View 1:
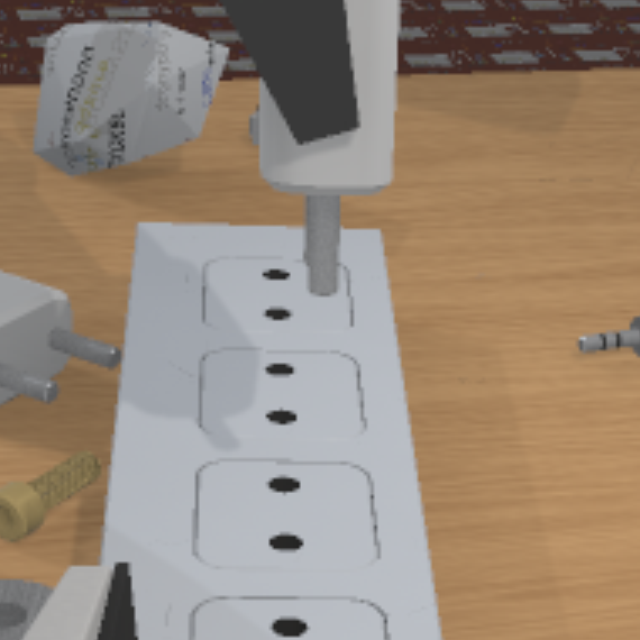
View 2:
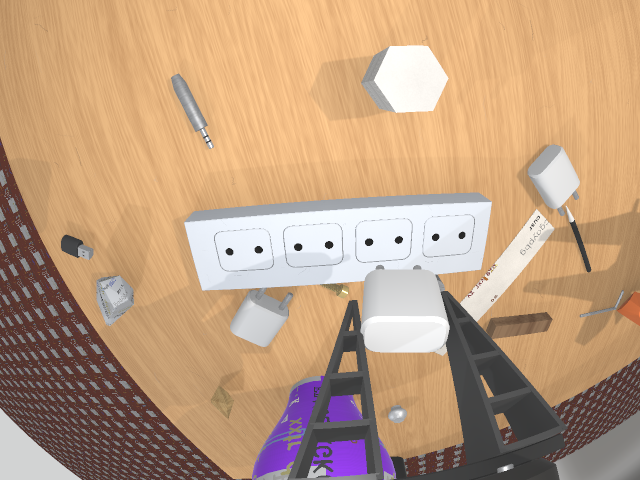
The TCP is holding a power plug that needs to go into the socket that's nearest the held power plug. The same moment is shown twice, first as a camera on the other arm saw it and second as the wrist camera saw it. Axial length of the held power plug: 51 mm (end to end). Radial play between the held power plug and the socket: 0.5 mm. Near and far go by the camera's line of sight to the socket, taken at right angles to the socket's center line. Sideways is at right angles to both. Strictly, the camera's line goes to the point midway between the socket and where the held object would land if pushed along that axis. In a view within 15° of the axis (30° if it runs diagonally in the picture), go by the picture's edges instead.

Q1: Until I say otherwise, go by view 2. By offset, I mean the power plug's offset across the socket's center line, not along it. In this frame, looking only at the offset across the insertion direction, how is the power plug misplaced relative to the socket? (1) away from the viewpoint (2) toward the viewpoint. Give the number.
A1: 2

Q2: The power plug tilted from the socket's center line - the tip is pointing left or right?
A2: right

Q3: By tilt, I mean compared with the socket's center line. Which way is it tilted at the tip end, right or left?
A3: right
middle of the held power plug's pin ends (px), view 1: (320, 278)
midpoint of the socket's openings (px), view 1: (285, 513)
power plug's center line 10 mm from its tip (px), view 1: (322, 212)
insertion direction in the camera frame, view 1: [-0.06, 0.84, 0.54]
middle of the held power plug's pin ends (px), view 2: (398, 268)
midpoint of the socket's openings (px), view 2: (384, 241)
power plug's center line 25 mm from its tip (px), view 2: (401, 297)
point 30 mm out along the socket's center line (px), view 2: (395, 265)
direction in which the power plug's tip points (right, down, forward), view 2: [0.16, -0.44, 0.88]
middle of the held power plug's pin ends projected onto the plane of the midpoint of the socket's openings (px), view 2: (383, 234)
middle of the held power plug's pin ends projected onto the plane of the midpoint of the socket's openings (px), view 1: (311, 511)
